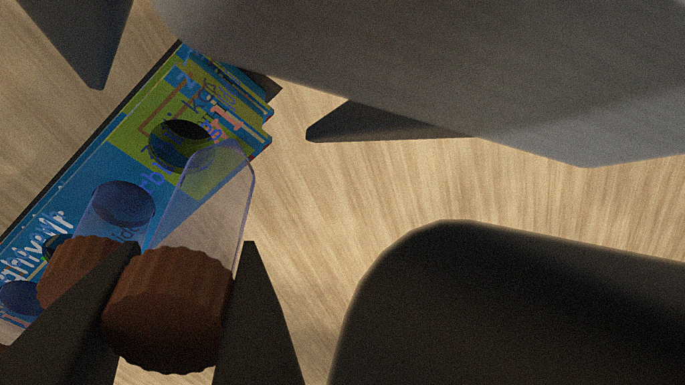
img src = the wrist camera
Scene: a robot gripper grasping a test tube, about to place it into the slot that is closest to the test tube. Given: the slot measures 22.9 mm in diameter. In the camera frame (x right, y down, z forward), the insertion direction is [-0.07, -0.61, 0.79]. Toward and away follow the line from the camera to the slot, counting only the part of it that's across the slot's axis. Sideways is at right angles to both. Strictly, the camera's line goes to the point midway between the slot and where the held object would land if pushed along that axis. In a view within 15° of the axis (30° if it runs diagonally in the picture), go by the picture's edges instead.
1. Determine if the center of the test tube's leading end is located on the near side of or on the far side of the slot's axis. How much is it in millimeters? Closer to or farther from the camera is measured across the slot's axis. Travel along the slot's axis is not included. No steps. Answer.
7.8 mm to the near side
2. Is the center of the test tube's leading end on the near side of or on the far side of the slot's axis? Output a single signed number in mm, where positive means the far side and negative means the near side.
-7.8
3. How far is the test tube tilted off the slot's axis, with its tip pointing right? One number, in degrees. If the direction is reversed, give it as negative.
5
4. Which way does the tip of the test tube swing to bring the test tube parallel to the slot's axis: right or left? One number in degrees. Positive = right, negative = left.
-5
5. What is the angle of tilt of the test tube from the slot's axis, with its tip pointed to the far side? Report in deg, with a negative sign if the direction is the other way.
1
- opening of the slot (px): [182, 147]
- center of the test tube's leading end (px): [231, 145]
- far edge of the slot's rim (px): [176, 173]
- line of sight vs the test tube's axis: 32 degrees
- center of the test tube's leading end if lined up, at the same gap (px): [180, 151]
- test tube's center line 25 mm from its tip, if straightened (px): [223, 189]
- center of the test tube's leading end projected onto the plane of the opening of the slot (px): [231, 141]
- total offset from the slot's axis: 17.5 mm
